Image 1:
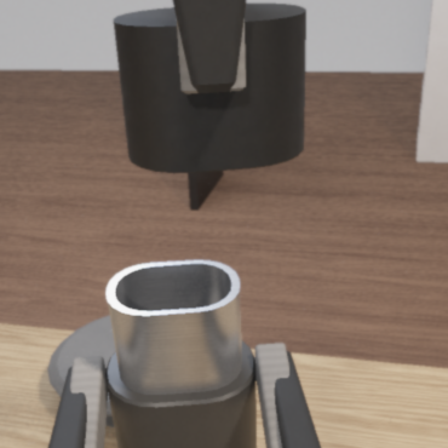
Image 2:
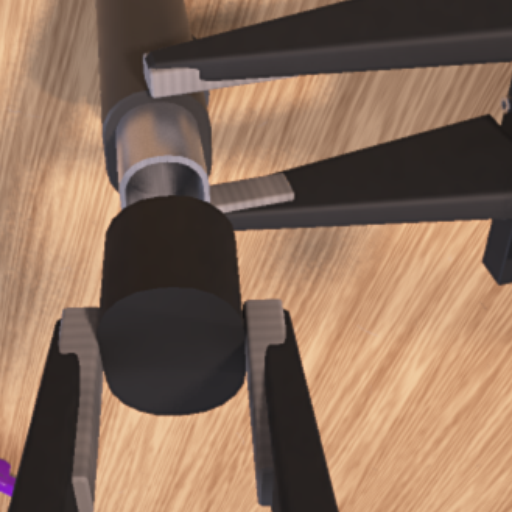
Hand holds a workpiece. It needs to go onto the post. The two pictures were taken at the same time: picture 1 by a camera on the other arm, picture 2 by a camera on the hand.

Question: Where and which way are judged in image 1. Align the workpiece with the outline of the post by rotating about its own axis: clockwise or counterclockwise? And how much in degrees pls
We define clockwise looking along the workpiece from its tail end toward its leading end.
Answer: clockwise, 2°
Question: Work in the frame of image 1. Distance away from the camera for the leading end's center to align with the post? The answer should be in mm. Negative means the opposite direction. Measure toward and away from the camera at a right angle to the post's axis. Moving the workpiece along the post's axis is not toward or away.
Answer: -0.5
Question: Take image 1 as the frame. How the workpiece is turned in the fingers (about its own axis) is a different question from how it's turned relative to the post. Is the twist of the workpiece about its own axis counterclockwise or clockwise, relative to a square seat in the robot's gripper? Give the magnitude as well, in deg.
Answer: counterclockwise, 2°
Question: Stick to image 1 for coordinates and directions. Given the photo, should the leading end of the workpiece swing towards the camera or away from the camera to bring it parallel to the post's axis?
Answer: away
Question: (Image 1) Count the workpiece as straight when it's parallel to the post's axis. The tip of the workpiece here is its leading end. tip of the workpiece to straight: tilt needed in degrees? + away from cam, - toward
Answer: +5°
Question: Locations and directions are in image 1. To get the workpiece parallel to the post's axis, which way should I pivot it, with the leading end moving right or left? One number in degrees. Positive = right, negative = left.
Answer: 0
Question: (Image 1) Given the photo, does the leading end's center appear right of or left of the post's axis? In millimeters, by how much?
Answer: right, 10.0 mm
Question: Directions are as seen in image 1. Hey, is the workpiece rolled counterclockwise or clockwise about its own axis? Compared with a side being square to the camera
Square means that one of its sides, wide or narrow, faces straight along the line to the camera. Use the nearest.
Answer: counterclockwise
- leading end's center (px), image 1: (215, 150)
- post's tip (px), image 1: (173, 286)
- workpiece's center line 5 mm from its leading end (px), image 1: (214, 122)
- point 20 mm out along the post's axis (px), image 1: (165, 197)
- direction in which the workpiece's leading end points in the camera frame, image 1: [0.05, 0.87, 0.49]
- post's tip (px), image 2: (165, 206)
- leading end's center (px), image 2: (172, 261)
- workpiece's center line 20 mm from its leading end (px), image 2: (173, 342)
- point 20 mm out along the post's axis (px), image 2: (173, 269)
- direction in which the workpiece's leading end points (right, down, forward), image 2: [-0.05, -0.65, 0.76]
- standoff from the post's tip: 28.5 mm
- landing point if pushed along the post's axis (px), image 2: (161, 170)
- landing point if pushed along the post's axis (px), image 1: (221, 281)
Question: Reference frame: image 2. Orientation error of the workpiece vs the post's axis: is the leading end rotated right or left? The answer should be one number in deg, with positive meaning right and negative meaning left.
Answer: +5
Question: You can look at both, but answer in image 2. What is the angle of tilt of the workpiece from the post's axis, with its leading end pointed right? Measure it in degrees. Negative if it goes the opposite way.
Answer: +5
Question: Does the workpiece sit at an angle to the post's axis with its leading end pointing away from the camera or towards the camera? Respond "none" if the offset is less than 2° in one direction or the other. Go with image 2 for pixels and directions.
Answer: none
